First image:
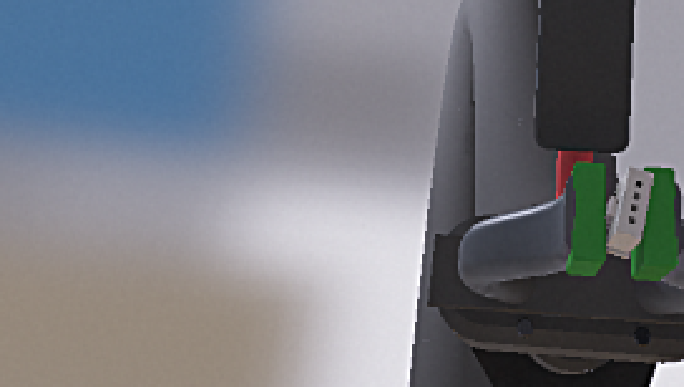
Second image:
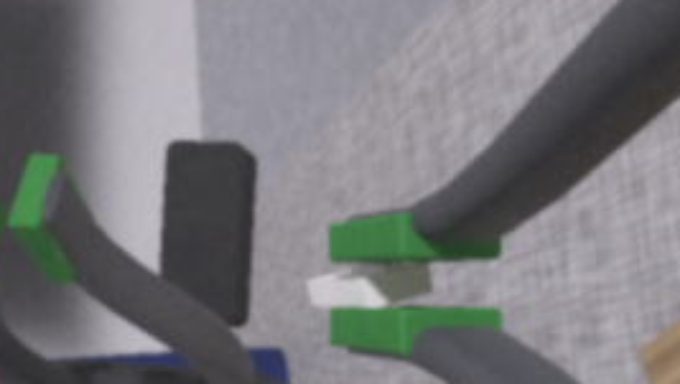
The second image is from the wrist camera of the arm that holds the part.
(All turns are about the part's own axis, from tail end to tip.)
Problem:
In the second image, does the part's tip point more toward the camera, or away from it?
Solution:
Away

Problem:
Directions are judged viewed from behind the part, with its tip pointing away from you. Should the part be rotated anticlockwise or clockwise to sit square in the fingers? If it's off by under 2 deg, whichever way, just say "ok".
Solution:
Clockwise

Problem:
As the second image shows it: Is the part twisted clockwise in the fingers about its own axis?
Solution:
No
